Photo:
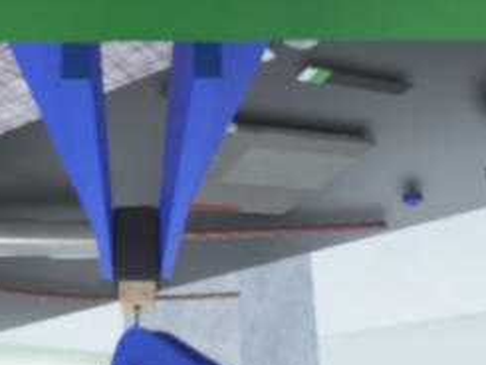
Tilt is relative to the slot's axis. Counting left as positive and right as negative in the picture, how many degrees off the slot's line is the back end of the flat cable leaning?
8°

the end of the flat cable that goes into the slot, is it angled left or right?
right

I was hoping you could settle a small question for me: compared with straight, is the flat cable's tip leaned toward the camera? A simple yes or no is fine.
Yes

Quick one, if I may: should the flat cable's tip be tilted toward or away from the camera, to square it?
Away
